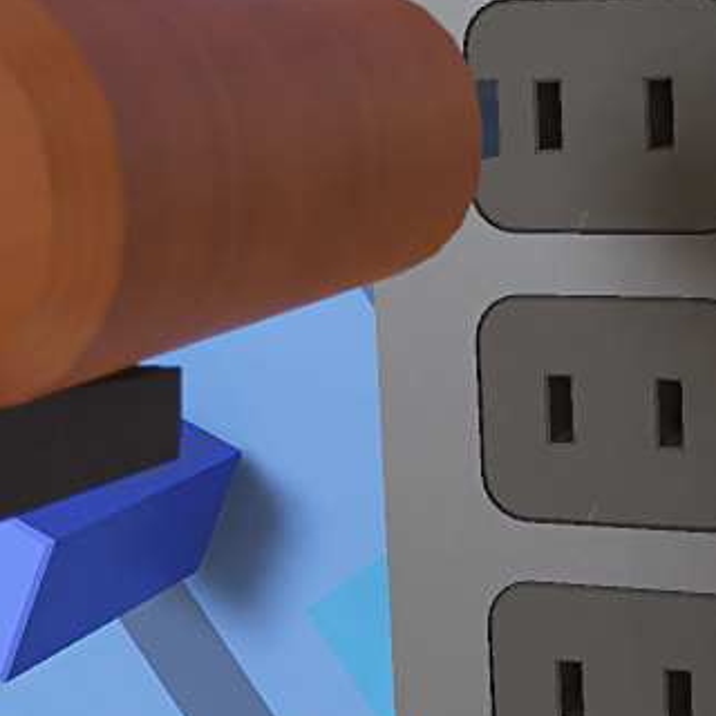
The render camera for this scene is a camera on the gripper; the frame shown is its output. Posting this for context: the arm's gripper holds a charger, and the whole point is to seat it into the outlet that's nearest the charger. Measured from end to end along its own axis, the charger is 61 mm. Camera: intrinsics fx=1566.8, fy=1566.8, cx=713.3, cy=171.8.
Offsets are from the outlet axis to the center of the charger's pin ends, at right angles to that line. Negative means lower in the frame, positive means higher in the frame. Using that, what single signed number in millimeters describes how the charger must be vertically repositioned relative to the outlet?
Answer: -2 mm
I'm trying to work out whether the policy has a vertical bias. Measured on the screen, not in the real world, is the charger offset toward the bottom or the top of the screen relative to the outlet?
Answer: Top
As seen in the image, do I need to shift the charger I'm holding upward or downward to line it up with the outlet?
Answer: downward
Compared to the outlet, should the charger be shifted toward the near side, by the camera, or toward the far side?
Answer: Toward the near side, 1 mm.
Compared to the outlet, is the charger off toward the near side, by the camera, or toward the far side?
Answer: Toward the far side, 1 mm.
